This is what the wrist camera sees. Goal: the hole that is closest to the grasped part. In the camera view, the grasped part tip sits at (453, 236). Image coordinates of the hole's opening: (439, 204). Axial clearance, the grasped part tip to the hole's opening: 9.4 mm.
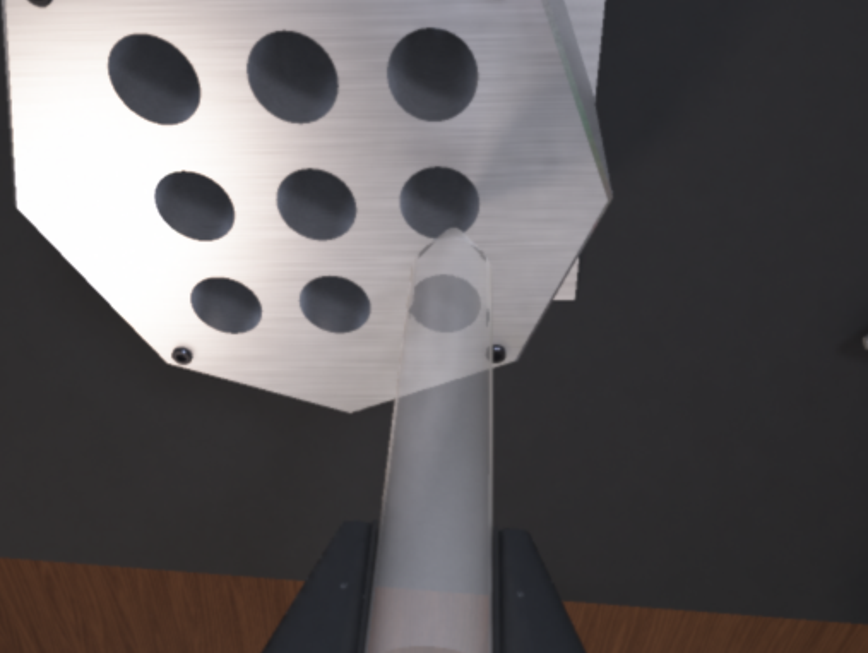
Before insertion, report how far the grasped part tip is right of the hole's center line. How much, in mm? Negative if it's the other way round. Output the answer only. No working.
4.0
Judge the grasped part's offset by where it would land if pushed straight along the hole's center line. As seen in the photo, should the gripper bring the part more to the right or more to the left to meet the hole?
It should bring it more to the left.
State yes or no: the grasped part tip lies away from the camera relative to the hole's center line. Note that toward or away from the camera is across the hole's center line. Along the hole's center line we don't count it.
Yes
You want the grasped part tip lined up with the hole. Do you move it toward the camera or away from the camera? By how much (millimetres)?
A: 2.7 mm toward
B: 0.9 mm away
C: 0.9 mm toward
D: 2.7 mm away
A
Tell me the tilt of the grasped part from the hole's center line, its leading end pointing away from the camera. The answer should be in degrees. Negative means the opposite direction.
2.3
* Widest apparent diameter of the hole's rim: 80 px
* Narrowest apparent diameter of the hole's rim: 72 px
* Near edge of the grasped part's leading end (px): (454, 227)
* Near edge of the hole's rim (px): (441, 166)
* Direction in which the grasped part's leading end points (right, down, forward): [0.02, -0.73, 0.68]
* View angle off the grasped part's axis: 30.8°
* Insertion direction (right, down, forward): [0.02, -0.76, 0.65]
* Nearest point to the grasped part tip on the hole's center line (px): (438, 225)
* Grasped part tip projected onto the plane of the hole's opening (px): (454, 215)
